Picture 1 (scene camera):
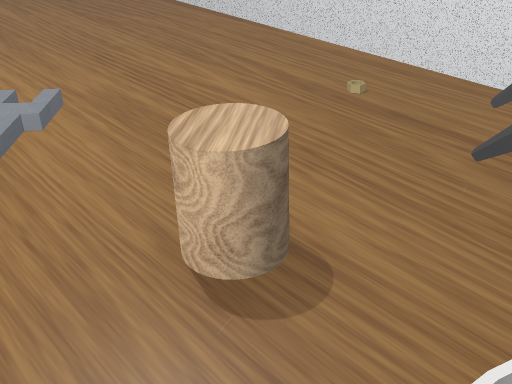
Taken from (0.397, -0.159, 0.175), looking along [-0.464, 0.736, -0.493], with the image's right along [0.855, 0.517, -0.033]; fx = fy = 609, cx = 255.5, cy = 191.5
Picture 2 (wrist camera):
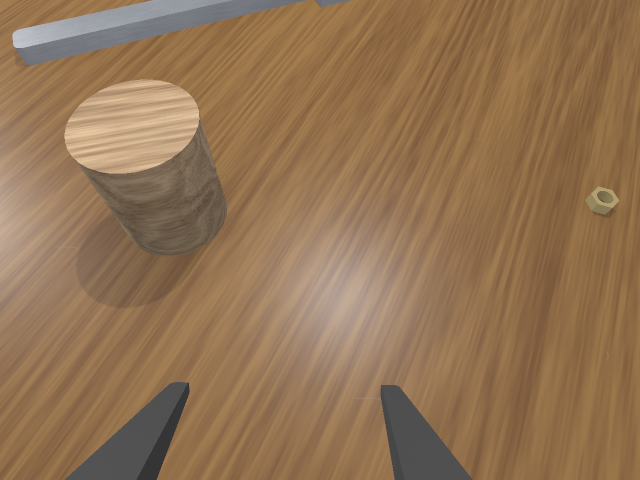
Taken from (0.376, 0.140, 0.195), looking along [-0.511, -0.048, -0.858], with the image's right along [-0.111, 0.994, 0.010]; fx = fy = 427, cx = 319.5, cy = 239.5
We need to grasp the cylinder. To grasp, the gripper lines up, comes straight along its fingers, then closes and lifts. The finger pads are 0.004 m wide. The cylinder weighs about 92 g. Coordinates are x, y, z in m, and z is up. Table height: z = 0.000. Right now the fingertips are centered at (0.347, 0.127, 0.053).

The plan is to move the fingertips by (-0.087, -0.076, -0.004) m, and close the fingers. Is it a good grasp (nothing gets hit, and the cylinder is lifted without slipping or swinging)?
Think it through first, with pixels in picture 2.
Open fingertips: (76, 164) and (215, 166)
Their height above the table: 0.049 m
Way in: clear.
The fingers overlap it by 0.025 m from their tips.
Width at the pads: 0.051 m
Once gripped, the pads press on it about 20° from head-on.
Weight: about 92 g
Center of mass: (158, 174)
The pads can hold that.
Answer: Yes

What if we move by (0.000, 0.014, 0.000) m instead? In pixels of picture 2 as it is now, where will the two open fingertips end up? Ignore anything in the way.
(231, 391) and (423, 394)

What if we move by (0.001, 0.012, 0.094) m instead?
(91, 241) and (572, 247)

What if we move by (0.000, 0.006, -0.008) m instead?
(213, 394) and (396, 396)
